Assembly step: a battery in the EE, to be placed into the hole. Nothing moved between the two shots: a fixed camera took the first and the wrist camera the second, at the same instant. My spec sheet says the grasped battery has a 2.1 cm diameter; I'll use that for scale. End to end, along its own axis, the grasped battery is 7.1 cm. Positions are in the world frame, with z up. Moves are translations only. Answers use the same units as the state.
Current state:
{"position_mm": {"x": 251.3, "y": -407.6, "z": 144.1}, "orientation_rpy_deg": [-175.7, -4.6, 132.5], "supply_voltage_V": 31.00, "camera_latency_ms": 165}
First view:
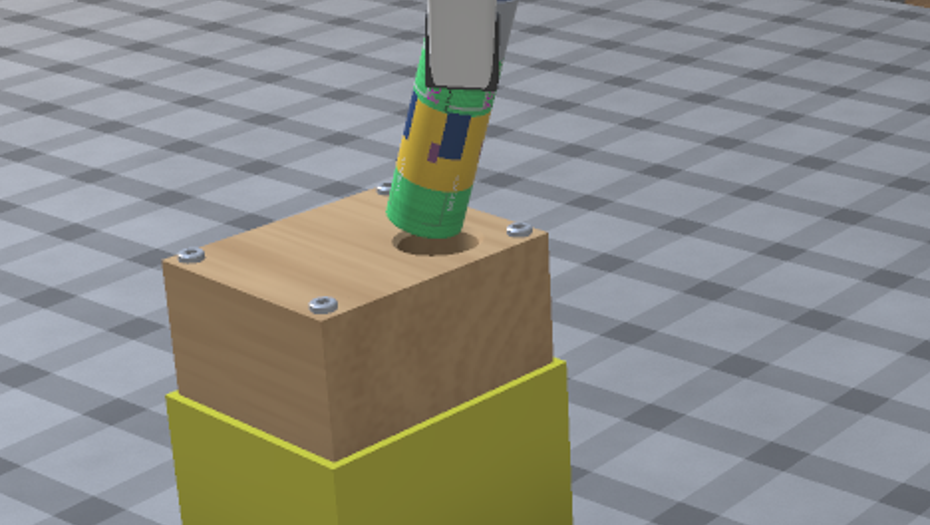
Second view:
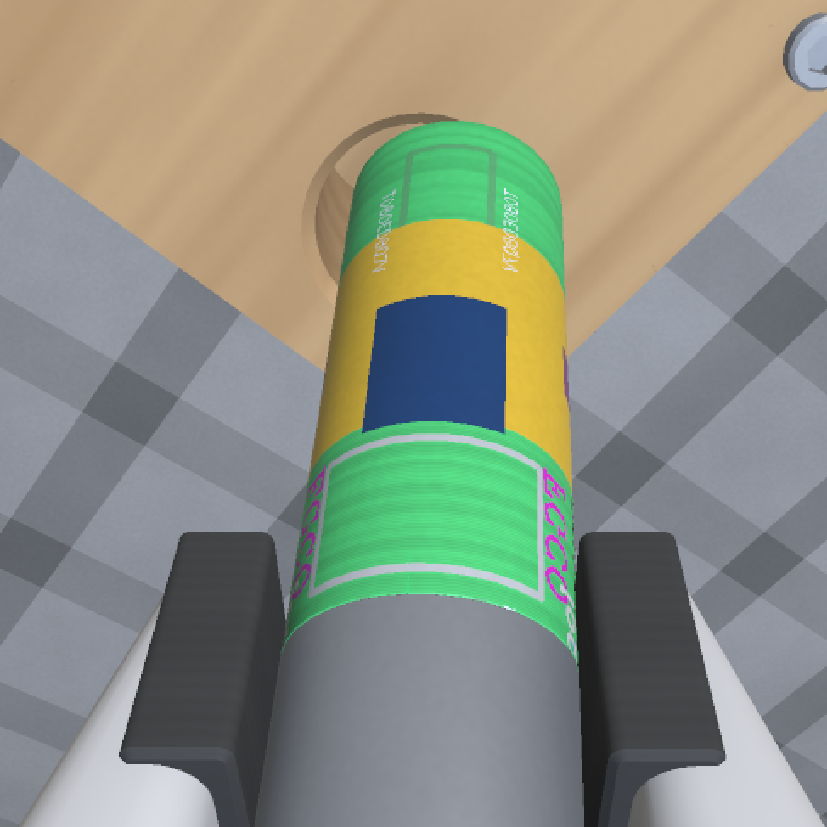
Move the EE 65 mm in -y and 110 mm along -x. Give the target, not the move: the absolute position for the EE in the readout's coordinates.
{"x": 141.3, "y": -472.6, "z": 144.1}
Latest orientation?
[-175.7, -4.6, 132.5]
